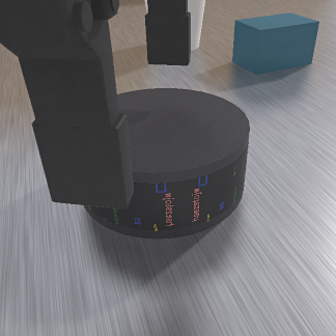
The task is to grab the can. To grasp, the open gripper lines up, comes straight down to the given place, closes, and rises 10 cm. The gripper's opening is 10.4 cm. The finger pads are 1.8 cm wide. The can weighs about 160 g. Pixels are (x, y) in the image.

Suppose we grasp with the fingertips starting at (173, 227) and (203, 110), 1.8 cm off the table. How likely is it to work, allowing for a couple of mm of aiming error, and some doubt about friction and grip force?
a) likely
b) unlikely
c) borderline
a
